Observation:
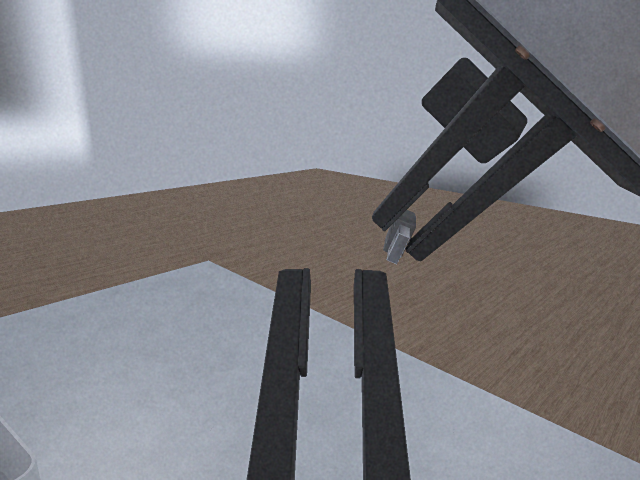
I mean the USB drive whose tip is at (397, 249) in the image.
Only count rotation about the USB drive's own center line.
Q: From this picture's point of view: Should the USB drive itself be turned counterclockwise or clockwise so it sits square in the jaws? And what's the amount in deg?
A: clockwise, 19.8°
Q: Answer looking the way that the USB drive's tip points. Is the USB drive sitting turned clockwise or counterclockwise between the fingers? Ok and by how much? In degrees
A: clockwise, 19.8°
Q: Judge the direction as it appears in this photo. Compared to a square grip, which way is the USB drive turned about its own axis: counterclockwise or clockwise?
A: counterclockwise
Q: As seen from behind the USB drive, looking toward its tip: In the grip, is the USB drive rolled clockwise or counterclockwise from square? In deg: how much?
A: clockwise, 19.8°
